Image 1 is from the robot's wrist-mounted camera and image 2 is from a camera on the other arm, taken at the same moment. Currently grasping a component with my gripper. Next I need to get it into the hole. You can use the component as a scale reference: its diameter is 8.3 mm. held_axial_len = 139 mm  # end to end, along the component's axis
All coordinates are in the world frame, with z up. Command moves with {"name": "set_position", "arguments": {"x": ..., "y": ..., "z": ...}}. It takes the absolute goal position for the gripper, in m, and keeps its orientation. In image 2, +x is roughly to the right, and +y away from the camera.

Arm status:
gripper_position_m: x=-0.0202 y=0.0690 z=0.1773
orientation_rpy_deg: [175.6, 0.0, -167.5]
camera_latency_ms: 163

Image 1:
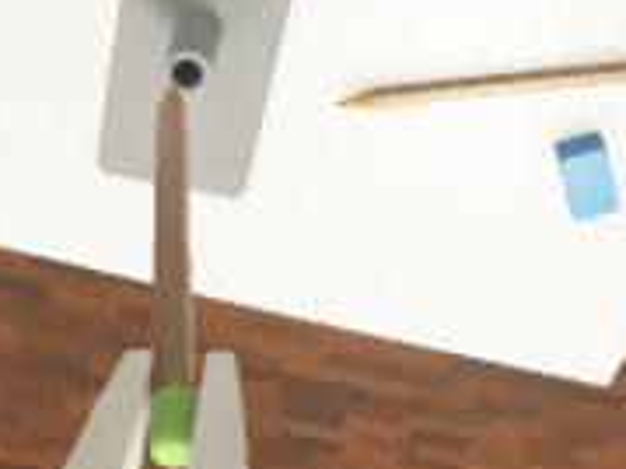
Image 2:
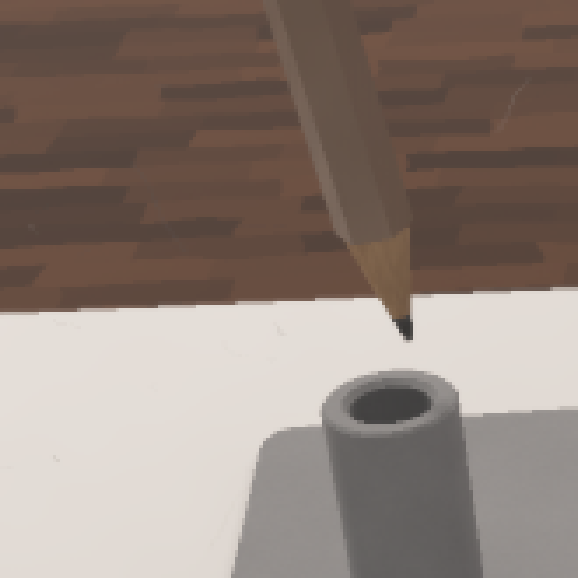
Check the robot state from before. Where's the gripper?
x=-0.0202 y=0.0690 z=0.1773
